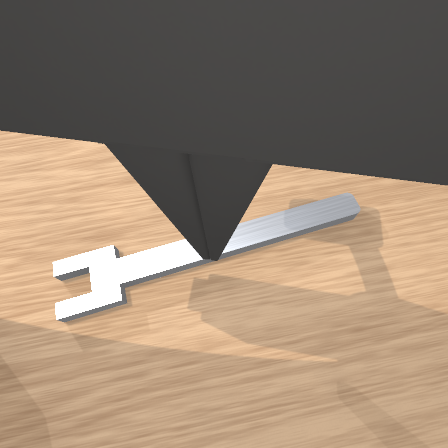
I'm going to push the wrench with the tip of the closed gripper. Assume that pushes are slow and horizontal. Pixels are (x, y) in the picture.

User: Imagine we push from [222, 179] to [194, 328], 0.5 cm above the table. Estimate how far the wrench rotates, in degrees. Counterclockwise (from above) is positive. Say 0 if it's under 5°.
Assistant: -33
